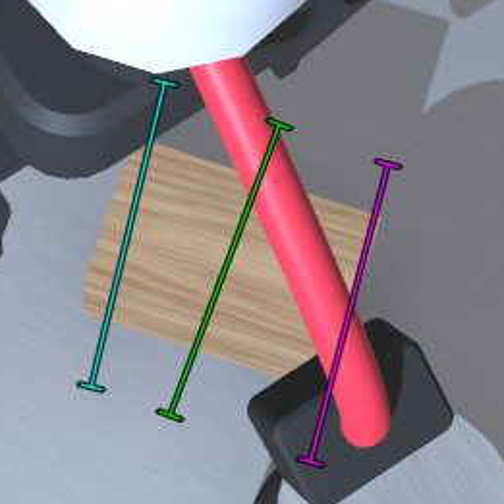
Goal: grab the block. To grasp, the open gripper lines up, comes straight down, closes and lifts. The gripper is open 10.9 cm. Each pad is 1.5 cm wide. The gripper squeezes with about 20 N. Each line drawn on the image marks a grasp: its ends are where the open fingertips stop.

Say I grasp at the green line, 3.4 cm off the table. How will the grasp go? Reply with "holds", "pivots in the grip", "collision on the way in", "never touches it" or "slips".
holds
